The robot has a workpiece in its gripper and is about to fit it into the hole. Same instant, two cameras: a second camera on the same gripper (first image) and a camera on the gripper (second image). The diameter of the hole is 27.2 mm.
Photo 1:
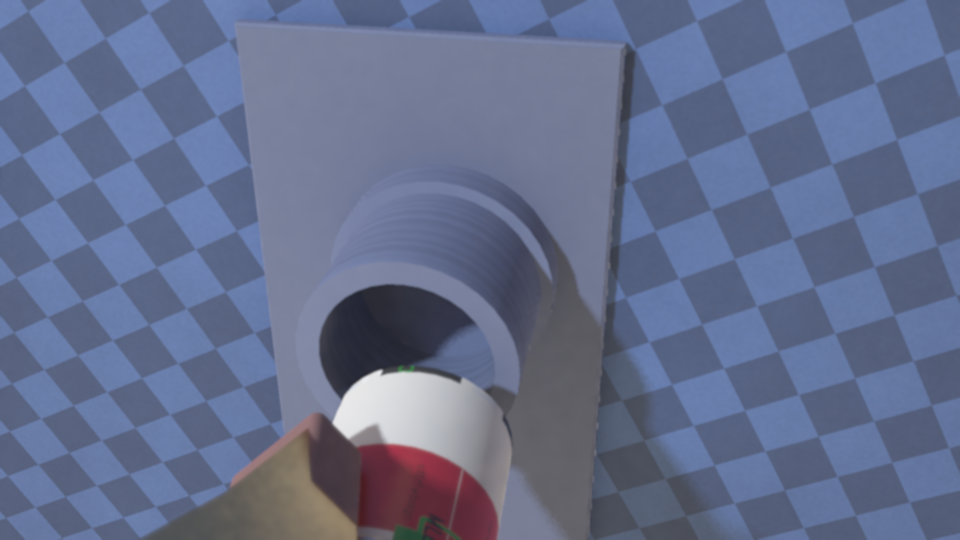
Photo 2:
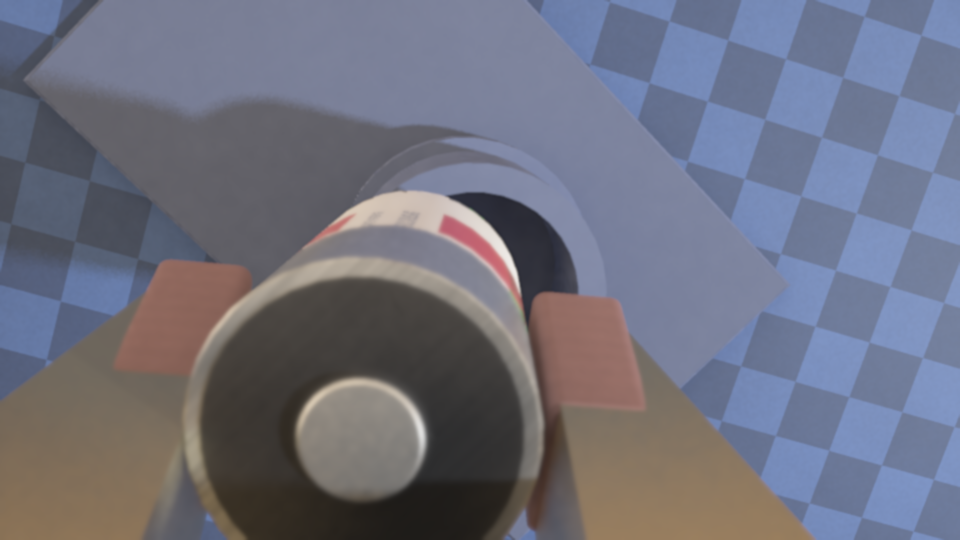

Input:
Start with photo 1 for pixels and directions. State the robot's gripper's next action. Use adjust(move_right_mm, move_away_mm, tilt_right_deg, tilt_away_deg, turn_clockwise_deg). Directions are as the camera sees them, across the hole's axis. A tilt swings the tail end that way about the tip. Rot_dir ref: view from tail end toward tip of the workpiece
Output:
adjust(-6.6, -4.8, -4, -2, 0)
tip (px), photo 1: [424, 434]
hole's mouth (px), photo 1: [405, 362]
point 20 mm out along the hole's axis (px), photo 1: [368, 447]
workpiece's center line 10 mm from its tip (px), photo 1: [410, 483]
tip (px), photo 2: [411, 297]
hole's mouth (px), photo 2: [474, 296]
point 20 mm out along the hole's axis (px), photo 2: [485, 334]
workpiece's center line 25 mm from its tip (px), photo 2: [393, 349]
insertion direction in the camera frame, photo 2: [-0.07, -0.18, 0.98]
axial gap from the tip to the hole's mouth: 7.8 mm
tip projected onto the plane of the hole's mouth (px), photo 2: [411, 285]
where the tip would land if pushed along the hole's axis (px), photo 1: [436, 402]

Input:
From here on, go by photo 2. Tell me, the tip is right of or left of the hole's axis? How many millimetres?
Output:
8.0 mm left

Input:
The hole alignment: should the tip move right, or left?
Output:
right

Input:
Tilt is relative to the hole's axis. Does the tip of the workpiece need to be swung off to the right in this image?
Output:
No.

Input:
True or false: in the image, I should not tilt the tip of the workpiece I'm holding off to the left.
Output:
False

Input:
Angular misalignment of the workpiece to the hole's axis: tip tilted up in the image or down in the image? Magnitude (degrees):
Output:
0.4° down
